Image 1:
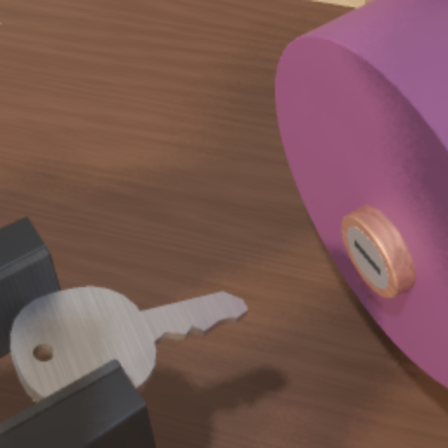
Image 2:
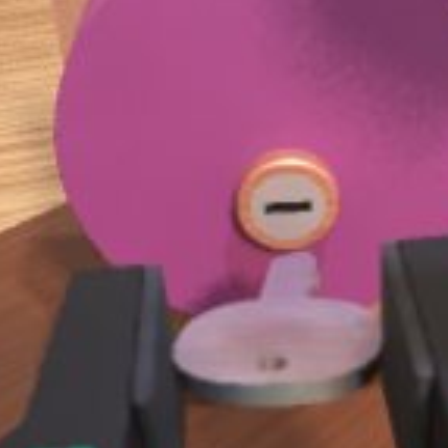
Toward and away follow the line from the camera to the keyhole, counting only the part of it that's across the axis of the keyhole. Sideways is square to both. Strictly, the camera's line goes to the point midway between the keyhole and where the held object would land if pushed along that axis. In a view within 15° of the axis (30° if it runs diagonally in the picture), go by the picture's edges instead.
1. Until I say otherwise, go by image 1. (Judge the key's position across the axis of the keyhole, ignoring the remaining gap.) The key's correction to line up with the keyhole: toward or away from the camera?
Away
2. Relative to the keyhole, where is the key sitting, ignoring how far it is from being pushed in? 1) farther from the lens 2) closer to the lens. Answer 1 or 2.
2
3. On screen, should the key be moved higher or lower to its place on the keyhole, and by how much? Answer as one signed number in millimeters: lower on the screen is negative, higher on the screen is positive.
-3.5 mm
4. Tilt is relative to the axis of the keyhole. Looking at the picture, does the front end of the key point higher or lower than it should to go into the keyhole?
lower
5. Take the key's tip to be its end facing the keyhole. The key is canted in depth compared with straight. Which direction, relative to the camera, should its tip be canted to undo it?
Toward the camera
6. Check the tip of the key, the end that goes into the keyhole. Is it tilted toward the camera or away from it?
Away from it
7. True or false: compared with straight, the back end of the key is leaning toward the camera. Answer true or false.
true
